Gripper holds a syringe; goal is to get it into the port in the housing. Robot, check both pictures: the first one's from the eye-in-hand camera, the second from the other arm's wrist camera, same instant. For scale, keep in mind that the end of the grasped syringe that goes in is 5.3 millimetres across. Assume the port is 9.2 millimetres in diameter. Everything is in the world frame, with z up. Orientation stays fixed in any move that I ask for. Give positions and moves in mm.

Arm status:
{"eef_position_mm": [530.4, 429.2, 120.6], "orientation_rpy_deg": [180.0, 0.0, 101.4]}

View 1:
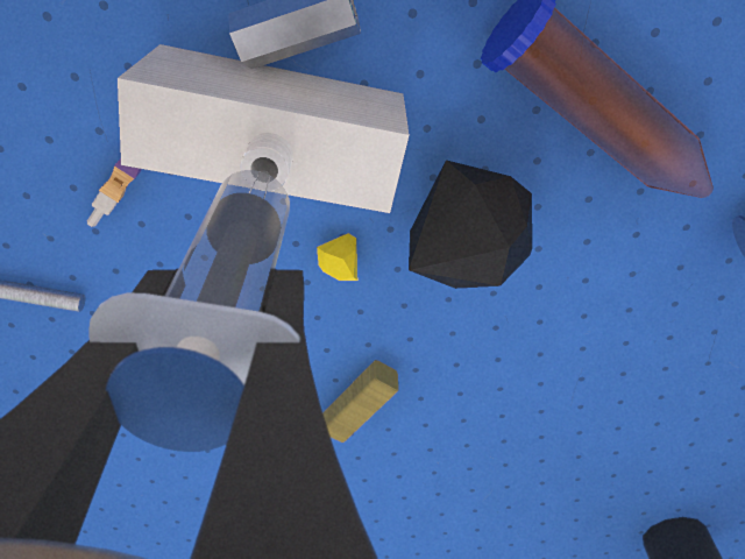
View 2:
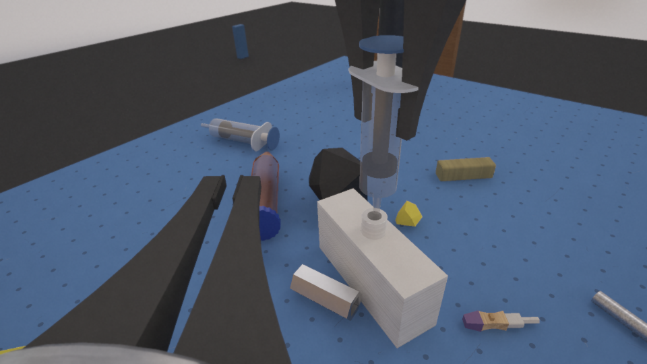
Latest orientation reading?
[180.0, 0.0, 101.4]
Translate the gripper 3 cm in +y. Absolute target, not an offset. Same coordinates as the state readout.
[530.4, 459.2, 120.6]
